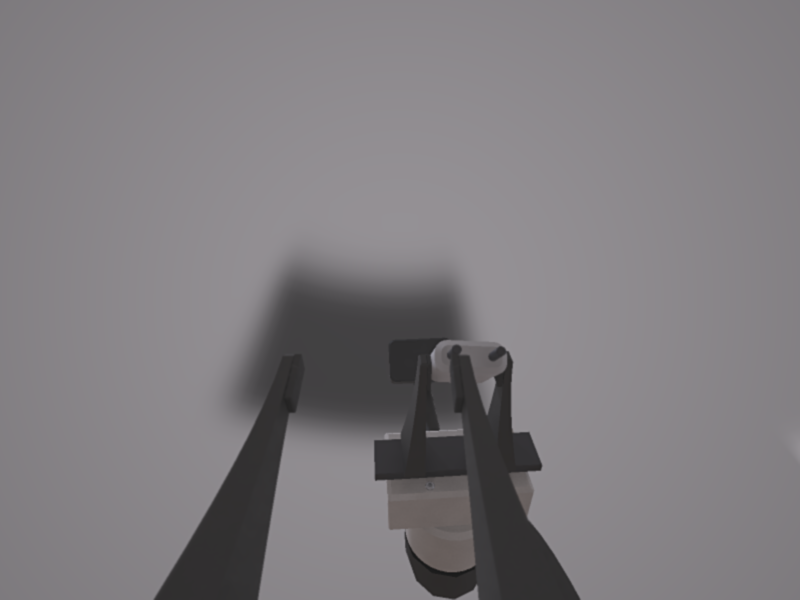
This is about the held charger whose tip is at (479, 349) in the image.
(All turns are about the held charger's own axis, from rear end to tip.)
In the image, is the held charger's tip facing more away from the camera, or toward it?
Toward
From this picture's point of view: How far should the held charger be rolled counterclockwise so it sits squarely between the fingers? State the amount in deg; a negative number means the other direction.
+5
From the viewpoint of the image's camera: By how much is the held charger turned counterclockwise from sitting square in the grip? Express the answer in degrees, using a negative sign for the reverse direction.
-5
